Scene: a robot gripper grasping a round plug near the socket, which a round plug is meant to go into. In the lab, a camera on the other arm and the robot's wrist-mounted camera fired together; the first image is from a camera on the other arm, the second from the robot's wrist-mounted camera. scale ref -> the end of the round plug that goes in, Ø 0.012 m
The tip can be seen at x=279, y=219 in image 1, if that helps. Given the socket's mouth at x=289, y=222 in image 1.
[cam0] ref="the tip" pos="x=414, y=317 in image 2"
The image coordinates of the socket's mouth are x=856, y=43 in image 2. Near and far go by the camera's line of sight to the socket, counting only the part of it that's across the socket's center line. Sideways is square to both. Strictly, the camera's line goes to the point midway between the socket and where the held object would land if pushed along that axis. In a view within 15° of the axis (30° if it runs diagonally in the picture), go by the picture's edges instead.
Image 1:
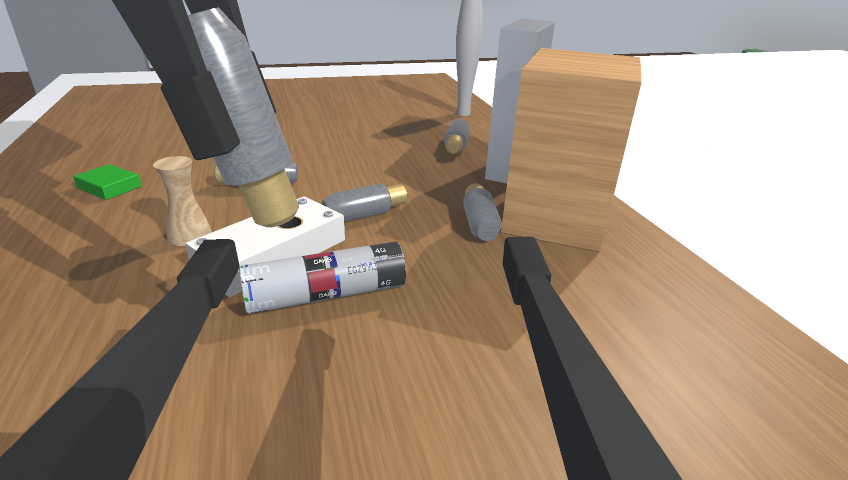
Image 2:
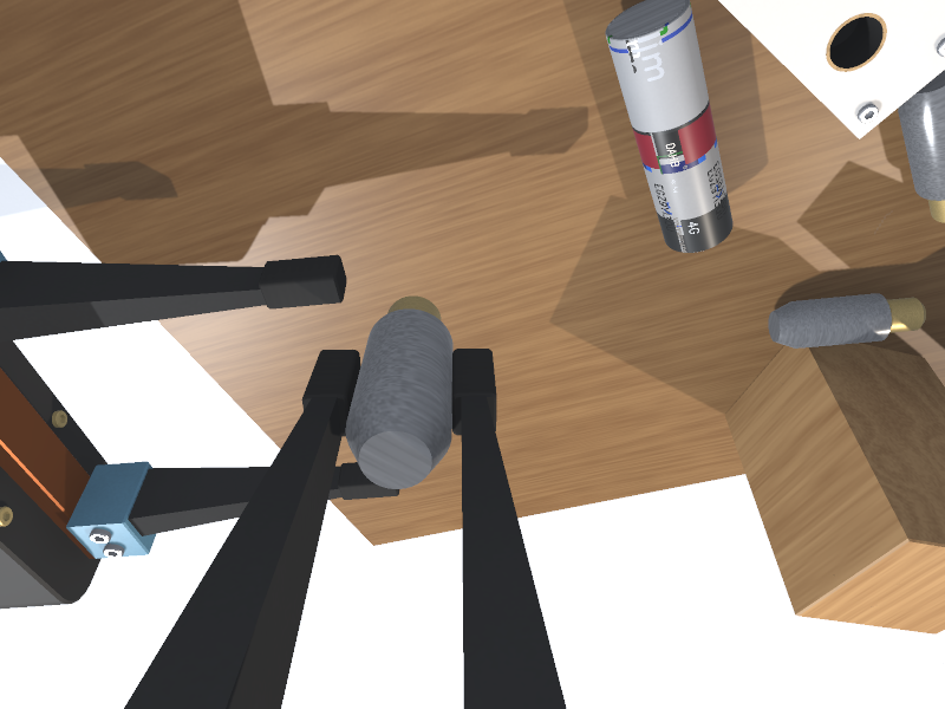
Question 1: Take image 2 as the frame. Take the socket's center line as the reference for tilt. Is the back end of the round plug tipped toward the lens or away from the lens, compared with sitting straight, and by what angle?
Toward the lens, 13°
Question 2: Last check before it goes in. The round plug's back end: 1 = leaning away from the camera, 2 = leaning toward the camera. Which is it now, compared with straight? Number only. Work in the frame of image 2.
2
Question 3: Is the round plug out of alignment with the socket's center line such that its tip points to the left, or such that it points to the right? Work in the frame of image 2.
Left
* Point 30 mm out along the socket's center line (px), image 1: x=282, y=167
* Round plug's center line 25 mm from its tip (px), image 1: x=240, y=127
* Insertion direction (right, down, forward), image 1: [-0.03, 0.86, 0.51]
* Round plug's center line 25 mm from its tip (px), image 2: x=406, y=375
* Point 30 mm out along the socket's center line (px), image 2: x=913, y=94
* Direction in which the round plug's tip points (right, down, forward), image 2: [-0.02, -0.49, 0.87]
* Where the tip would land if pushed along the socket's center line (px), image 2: x=428, y=174
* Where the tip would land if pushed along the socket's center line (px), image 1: x=300, y=389
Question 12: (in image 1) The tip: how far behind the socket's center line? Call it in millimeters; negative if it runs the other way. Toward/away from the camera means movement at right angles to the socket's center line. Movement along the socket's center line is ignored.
-114.3
